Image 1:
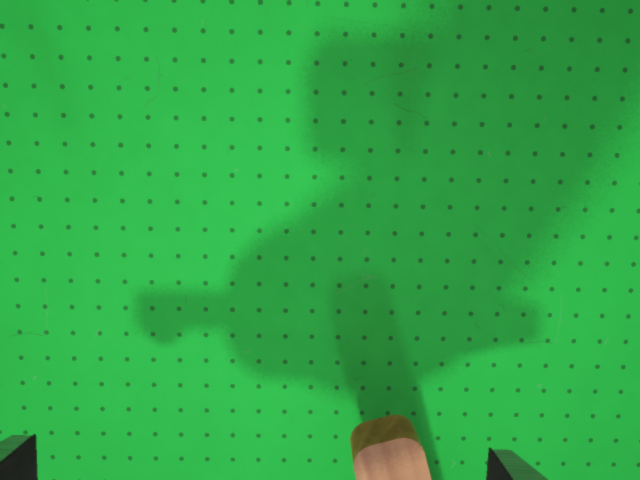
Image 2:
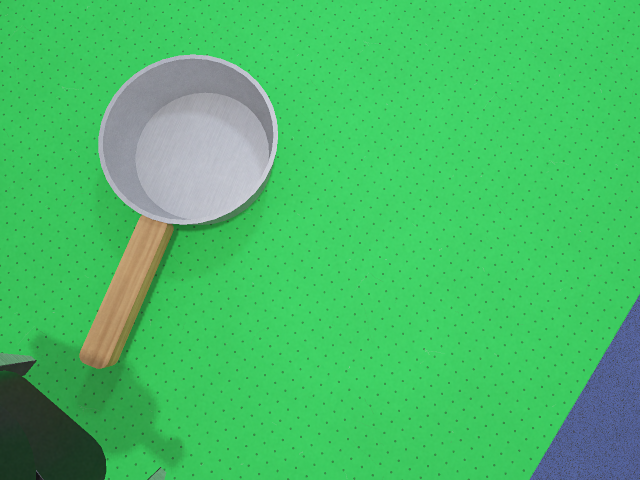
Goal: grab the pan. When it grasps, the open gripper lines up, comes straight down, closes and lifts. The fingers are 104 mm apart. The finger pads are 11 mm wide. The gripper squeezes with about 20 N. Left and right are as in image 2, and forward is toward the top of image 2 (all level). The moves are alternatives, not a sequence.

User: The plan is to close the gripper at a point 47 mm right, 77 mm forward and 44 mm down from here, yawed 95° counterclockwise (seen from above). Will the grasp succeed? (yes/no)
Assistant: no

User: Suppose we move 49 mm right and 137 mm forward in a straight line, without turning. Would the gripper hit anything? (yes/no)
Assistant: no
